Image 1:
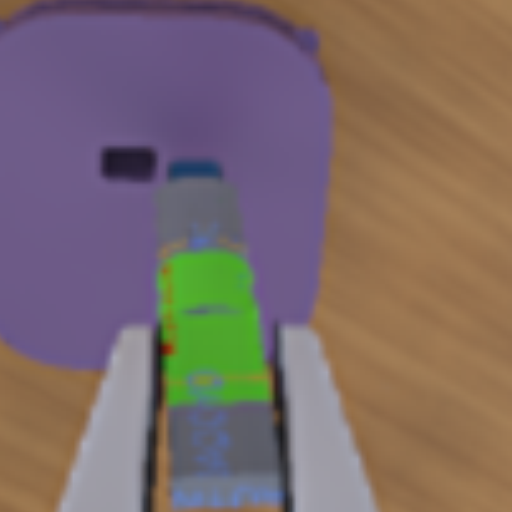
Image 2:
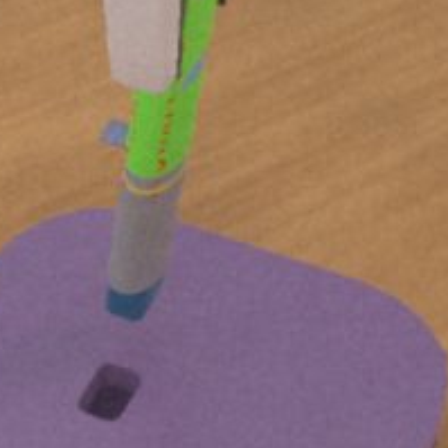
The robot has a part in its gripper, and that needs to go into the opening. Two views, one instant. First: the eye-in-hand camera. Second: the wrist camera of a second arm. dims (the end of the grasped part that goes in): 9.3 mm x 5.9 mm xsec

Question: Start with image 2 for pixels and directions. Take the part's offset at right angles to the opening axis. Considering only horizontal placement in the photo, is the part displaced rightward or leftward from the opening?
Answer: It's displaced rightward.
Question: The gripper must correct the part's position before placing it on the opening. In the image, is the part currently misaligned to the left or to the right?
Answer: To the right
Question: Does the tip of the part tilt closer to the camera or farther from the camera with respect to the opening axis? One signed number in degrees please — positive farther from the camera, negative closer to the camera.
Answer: -1.6
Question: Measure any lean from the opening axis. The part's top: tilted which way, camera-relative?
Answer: Away from the camera.
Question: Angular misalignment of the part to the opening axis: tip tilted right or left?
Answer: left
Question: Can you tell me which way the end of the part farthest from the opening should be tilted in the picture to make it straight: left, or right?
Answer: Left
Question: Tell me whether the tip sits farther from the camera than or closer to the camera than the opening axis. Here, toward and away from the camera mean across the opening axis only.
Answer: farther
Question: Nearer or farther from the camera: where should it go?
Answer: nearer
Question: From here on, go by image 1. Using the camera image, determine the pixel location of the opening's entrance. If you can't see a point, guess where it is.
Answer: (128, 164)
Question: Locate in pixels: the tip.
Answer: (193, 174)
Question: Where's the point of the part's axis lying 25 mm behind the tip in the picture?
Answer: (202, 256)
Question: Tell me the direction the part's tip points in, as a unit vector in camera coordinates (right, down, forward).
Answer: [-0.07, -0.58, 0.81]
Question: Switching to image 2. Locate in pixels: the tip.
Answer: (132, 298)
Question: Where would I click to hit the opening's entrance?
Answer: (110, 390)
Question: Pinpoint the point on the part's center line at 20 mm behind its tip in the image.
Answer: (149, 196)
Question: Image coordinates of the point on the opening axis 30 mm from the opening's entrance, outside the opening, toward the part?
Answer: (109, 243)
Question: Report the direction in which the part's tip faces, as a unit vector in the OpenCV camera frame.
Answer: [-0.14, 0.74, 0.66]
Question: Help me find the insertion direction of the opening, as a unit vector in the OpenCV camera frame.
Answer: [-0.02, 0.72, 0.69]
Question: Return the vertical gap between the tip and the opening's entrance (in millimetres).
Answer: 7.3
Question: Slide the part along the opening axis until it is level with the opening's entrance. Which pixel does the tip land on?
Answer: (132, 331)
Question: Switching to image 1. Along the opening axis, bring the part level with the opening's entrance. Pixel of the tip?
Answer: (194, 157)
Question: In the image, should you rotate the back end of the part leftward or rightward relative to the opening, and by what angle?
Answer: Leftward, 4.5°
